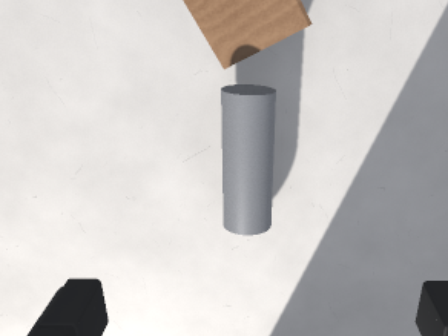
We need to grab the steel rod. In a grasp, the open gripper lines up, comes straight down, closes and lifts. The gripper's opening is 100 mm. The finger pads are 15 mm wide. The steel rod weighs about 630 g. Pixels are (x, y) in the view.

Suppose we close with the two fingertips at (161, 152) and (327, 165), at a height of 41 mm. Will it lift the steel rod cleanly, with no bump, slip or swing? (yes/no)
no
